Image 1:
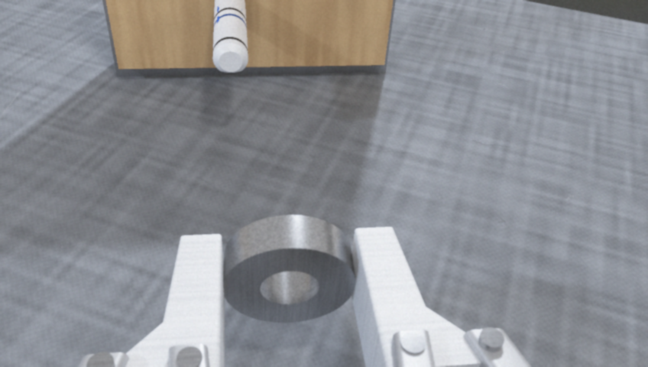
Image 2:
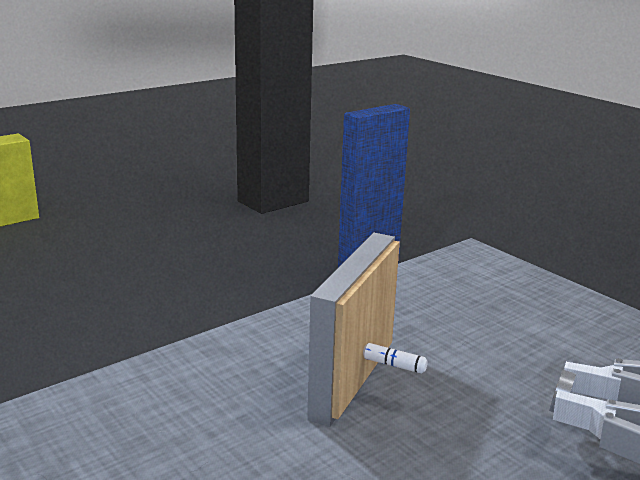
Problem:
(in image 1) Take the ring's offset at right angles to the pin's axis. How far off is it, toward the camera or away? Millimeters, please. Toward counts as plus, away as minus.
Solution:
-1 mm
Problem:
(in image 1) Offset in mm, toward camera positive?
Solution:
-1 mm
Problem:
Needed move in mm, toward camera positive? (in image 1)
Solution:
1 mm
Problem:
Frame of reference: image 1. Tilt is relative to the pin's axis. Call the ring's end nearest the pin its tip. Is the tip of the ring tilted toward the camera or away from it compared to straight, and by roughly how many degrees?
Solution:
Toward the camera, 6°
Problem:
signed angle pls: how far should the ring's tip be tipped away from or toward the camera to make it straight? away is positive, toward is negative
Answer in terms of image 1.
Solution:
+6°
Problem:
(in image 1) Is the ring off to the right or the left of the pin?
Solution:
It's off to the right.
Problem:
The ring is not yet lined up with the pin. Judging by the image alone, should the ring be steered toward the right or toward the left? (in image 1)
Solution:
Toward the left
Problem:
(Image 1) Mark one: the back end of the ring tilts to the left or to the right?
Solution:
left
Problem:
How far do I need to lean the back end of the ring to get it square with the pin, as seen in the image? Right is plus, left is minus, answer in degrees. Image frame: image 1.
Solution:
2°
